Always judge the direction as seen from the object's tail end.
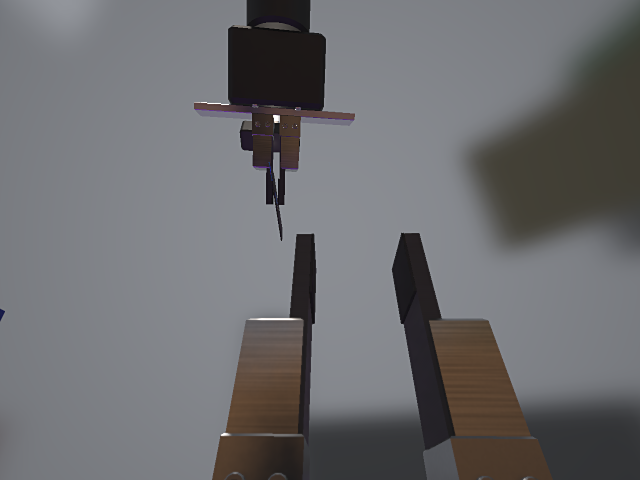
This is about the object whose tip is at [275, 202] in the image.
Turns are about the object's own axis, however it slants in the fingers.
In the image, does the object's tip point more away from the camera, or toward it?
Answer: toward

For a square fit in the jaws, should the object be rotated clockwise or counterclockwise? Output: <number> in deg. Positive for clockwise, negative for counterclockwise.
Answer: -10

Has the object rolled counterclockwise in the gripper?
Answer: no
